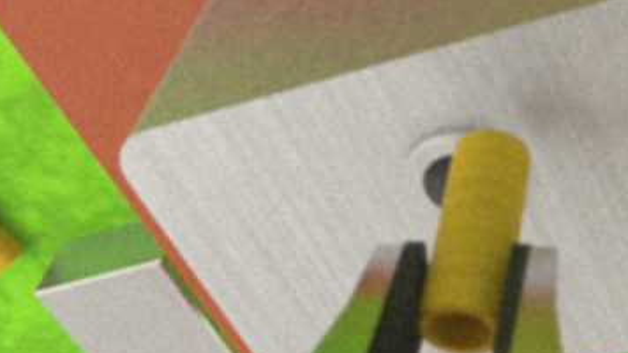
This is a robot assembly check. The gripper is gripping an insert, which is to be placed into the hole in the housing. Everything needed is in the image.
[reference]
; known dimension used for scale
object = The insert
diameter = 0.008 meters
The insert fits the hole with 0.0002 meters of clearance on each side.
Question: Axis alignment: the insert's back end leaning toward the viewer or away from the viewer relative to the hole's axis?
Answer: Away
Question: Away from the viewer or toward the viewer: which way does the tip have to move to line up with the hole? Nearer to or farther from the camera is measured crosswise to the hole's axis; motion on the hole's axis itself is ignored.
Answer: Away
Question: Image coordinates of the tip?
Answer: (492, 156)
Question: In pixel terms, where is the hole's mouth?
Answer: (460, 185)
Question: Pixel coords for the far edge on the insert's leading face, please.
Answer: (486, 182)
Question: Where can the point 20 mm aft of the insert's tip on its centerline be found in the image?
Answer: (464, 309)
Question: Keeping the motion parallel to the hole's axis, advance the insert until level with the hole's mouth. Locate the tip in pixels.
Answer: (498, 127)
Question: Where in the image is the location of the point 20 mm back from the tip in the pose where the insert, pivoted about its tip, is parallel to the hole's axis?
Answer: (465, 285)
